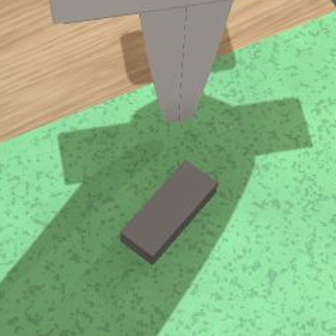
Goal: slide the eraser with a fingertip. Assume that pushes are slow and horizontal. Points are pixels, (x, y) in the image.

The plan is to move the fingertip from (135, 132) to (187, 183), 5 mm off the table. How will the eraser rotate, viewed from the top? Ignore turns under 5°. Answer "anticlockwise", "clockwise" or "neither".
clockwise
